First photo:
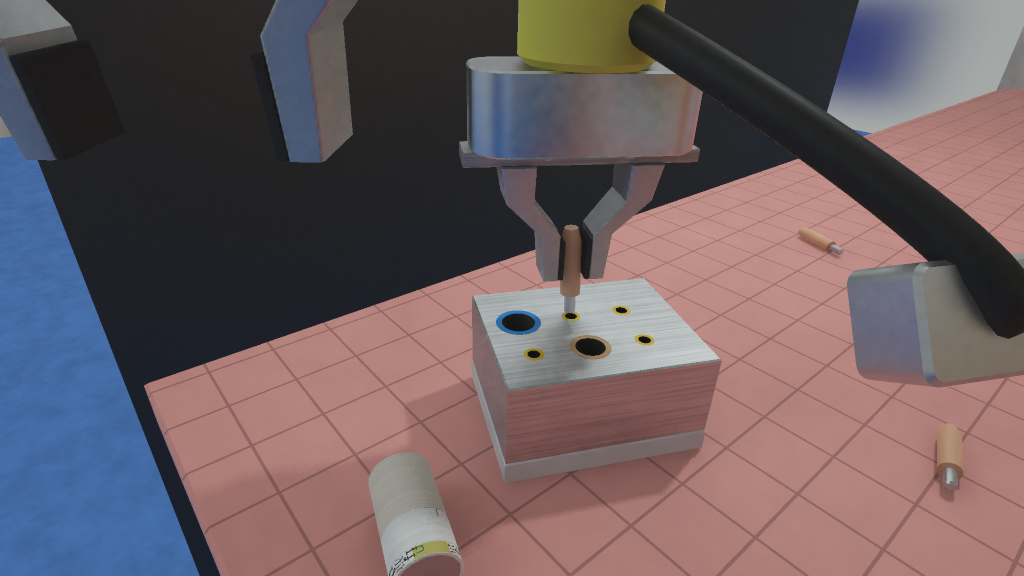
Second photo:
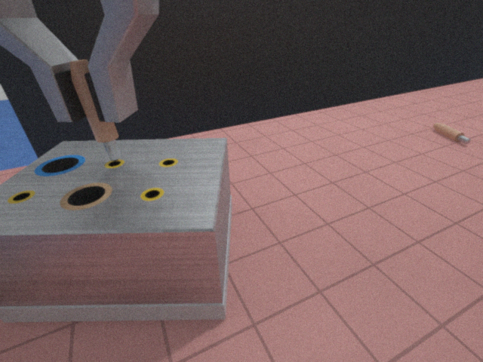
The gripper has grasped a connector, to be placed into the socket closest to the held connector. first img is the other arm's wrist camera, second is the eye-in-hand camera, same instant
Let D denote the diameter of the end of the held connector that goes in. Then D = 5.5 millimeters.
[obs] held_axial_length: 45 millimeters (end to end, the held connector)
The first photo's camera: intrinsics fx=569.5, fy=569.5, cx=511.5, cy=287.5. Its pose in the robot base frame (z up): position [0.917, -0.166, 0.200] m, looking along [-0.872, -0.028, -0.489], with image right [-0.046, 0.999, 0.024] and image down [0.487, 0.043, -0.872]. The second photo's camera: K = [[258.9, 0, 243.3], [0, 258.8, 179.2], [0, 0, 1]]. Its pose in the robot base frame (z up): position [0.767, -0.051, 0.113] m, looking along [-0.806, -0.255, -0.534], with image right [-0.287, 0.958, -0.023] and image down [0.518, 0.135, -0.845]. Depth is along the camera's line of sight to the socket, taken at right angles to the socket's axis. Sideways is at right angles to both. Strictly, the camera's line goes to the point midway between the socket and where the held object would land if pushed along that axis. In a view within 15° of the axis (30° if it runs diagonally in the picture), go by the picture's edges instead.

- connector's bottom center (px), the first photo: x=569, y=311
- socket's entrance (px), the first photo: x=570, y=316
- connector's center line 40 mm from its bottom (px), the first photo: x=571, y=236
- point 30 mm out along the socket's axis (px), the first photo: x=575, y=261
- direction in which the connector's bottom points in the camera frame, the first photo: [0.03, 0.87, 0.49]
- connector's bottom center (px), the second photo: x=115, y=159
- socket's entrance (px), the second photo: x=114, y=163
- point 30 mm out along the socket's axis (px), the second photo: x=94, y=102
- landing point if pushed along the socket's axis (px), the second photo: x=116, y=161
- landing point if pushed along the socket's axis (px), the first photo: x=569, y=313

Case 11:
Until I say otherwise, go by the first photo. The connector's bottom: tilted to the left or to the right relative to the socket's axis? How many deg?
right, 3°

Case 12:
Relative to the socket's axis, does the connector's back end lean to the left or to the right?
left

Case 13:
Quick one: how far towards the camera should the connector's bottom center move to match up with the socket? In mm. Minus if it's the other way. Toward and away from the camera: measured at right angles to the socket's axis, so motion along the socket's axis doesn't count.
2.0

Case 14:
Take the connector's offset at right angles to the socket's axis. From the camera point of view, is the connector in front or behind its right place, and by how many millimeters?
Behind, 2.0 mm
